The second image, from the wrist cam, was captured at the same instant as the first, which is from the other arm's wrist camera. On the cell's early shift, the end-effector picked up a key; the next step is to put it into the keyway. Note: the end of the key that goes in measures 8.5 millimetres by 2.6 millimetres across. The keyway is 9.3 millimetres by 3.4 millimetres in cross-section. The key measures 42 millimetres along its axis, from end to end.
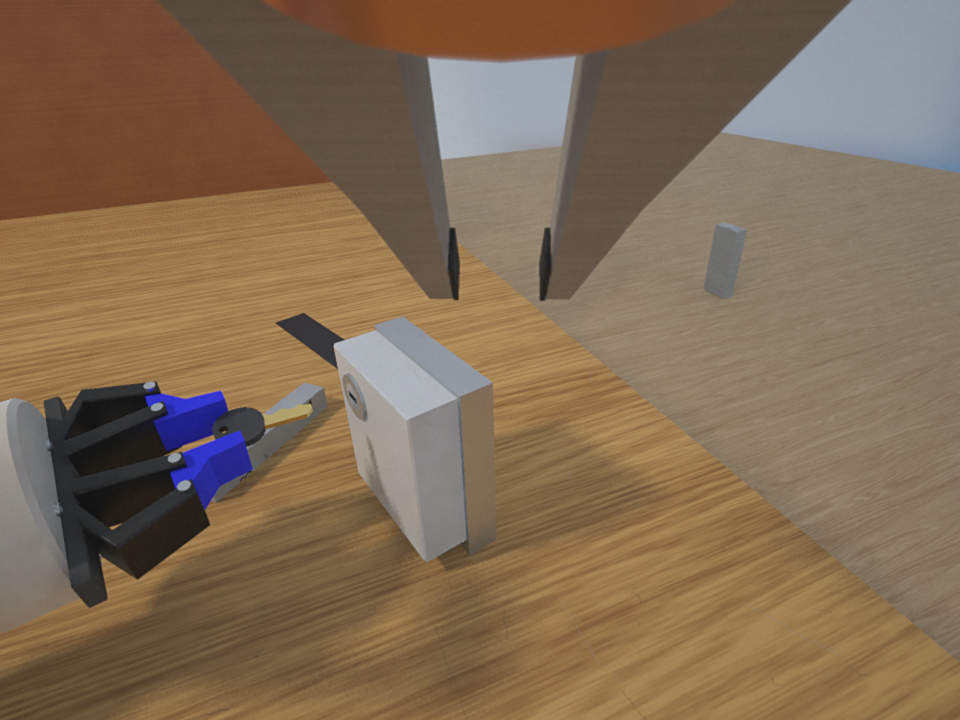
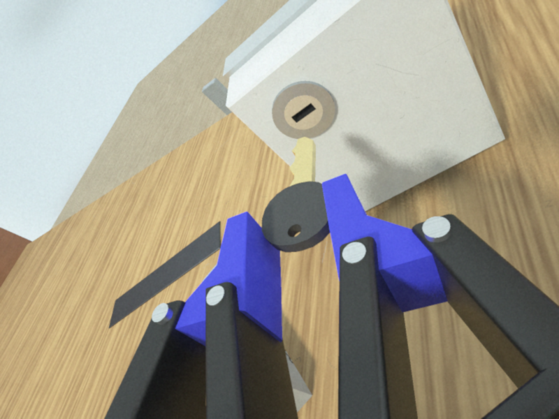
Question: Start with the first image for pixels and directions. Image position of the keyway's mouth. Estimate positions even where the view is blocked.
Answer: (352, 397)
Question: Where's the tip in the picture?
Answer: (311, 407)
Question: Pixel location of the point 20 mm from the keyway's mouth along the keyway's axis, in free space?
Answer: (313, 412)
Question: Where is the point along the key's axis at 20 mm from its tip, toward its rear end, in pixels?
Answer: (267, 420)
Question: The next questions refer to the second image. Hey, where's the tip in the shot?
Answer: (302, 140)
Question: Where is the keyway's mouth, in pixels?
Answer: (303, 113)
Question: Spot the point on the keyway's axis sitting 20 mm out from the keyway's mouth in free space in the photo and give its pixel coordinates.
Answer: (308, 145)
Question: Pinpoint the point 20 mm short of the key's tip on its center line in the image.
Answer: (300, 184)
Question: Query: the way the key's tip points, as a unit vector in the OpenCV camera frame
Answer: [0.07, -0.78, 0.62]
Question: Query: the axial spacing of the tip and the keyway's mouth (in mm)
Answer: 20.1
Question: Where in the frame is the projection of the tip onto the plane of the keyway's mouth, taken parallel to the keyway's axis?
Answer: (298, 108)
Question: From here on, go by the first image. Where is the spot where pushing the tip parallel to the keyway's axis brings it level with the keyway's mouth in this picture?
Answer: (351, 392)
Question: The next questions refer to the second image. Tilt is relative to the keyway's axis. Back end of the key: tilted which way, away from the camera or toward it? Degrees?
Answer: Away from the camera, 3°
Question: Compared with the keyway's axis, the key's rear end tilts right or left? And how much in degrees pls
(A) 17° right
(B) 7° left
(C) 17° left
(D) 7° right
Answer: B
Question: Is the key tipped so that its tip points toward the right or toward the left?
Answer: Its tip points toward the right.
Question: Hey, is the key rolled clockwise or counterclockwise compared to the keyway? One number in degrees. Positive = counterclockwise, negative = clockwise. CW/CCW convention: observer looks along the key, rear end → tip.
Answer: -12
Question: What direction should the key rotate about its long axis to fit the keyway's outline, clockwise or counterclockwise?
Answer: Counterclockwise
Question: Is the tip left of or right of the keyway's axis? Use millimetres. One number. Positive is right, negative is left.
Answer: -1.6
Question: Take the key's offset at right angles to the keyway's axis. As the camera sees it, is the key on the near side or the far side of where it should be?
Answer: the near side
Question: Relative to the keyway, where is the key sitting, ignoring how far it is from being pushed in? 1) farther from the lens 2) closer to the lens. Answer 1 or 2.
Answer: 2
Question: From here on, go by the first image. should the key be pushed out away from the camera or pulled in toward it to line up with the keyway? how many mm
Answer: pushed out away from the camera, 1.4 mm
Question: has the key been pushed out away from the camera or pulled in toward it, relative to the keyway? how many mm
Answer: pulled in toward the camera, 1.4 mm
